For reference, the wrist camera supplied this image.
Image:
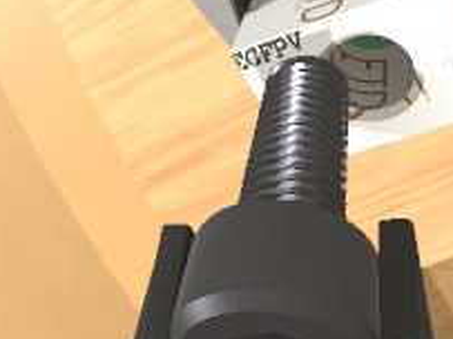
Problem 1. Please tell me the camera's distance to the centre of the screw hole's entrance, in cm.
14.0 cm
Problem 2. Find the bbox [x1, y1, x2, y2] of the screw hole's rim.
[322, 39, 415, 115]
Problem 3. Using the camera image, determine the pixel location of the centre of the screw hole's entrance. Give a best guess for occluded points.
(368,79)
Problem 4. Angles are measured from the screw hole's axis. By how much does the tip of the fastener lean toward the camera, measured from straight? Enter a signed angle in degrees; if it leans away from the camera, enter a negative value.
-3°
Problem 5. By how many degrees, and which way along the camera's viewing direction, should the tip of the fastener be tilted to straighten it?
3° toward the camera
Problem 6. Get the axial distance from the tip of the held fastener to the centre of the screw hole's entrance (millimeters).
1
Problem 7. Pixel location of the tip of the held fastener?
(307,89)
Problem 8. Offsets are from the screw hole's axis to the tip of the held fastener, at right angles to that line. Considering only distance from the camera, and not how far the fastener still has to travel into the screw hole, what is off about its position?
It is too far from the camera
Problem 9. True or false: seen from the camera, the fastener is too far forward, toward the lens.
False
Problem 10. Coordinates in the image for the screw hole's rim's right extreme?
(414,83)
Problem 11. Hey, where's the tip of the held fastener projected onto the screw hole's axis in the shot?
(368,80)
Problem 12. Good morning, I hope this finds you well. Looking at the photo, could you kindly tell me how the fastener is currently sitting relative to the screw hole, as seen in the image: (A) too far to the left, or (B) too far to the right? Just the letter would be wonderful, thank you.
A
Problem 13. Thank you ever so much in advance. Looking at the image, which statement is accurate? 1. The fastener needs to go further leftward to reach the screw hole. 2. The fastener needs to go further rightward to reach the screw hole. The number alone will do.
2
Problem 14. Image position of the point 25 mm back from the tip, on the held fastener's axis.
(298,158)
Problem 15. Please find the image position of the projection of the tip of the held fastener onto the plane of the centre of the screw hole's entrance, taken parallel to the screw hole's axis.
(308,88)
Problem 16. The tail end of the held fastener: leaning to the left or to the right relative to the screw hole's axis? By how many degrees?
1° right
